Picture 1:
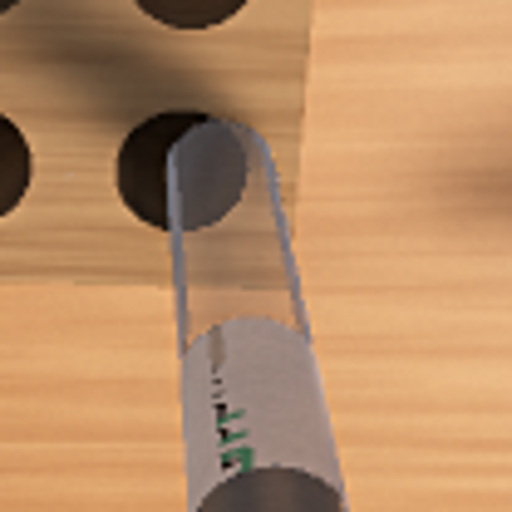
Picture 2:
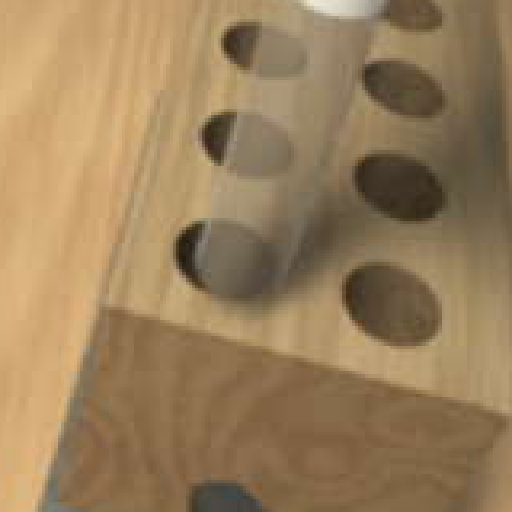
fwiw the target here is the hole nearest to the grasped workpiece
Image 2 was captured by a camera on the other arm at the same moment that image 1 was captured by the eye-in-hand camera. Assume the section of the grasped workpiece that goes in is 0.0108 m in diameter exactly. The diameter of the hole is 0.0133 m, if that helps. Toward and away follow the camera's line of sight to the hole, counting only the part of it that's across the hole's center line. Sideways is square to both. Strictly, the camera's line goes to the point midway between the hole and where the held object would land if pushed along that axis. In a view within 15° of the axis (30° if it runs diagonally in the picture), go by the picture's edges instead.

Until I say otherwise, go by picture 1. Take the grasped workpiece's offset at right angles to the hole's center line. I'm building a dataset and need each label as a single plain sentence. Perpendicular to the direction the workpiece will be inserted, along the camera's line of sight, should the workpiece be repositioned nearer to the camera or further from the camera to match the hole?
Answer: It should be repositioned further from the camera.

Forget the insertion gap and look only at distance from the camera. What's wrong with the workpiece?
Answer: Too close to the camera.

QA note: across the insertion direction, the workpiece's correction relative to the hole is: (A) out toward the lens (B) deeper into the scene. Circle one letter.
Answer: B

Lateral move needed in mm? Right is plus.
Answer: -3.9 mm
